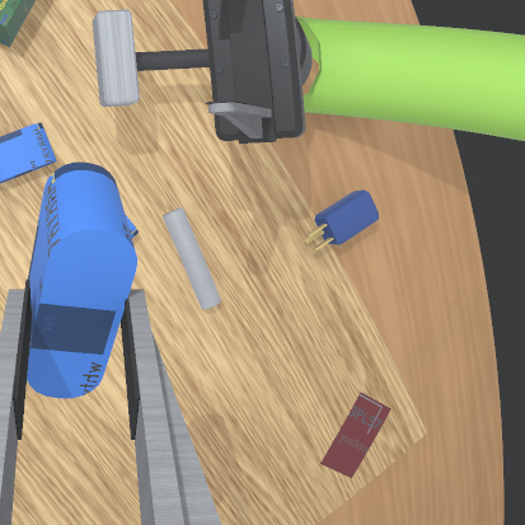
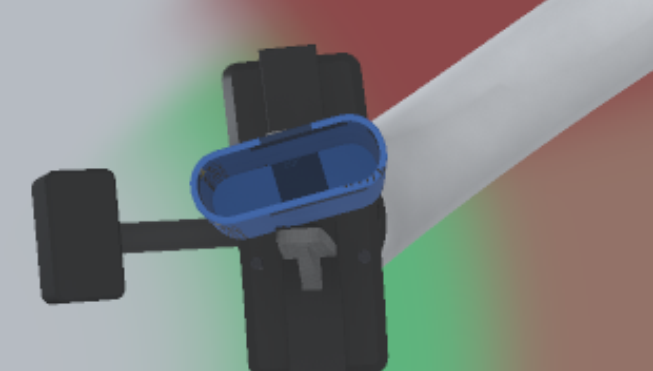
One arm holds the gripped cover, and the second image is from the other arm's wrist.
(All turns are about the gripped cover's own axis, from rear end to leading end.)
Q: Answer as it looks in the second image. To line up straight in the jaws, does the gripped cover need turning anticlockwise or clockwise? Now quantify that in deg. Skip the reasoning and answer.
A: Clockwise, 10.9°
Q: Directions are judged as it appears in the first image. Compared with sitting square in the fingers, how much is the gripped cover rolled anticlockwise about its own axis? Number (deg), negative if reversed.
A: -10.9
